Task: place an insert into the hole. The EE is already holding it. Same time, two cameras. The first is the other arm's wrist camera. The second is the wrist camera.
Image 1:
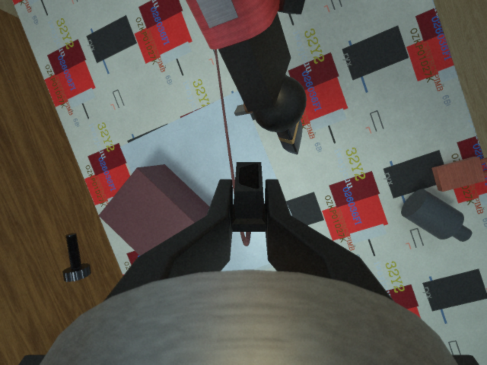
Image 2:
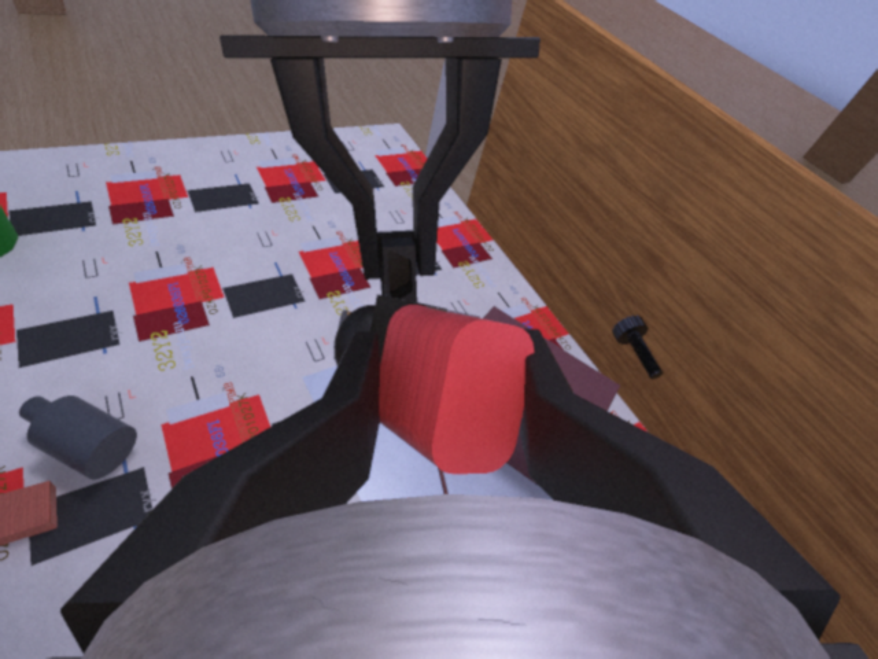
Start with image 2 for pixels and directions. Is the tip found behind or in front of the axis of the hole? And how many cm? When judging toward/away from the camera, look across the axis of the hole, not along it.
2.02 cm behind
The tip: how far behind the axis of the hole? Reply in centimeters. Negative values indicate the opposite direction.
2.02
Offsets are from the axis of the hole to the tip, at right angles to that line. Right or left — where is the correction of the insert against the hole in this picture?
Right
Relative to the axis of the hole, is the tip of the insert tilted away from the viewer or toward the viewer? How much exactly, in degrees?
12° away
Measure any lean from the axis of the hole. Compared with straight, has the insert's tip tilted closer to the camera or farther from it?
Farther from the camera.
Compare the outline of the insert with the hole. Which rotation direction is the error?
Clockwise
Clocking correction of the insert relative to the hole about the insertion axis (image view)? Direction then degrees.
CCW 19 deg
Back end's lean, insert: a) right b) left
a
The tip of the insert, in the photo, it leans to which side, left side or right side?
left
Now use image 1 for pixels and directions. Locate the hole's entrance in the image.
[248, 175]
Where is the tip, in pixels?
[294, 145]
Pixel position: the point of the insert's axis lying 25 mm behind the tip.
[278, 103]
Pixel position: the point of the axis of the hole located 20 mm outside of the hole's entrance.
[248, 134]
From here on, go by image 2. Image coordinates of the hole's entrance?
[400, 276]
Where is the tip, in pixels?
[344, 334]
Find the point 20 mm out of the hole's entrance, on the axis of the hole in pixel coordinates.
[404, 293]
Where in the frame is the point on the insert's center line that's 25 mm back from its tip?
[369, 345]
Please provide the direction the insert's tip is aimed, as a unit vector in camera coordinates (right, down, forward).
[-0.52, -0.14, 0.84]
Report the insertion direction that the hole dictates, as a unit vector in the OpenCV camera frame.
[-0.16, -0.37, 0.92]
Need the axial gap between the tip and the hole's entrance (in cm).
0.47
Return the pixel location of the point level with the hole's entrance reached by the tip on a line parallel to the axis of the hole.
[344, 329]
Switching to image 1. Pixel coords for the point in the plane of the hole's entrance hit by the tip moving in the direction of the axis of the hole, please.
[293, 153]
